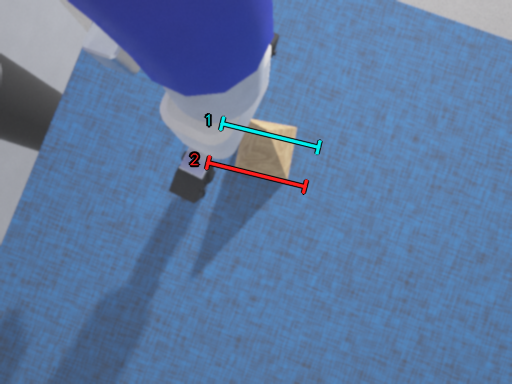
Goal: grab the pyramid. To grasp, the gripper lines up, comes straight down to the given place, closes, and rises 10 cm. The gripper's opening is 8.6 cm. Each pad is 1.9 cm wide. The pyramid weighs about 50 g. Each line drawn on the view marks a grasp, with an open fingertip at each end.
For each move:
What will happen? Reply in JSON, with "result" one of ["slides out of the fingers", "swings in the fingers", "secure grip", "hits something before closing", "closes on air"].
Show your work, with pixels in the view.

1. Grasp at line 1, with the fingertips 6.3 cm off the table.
Open fingertips: (222, 123) and (318, 147)
Way in: clear.
The fingers overlap it by 1.5 cm from their tips.
Width at the pads: 1.2 cm
Once gripped, the pads press on it about 20° from head-on.
Weight: about 50 g
Center of mass: (266, 144), 0.0 cm horizontally from the middle of where it's gripped
The pads can hold that.
Answer: {"result": "secure grip"}
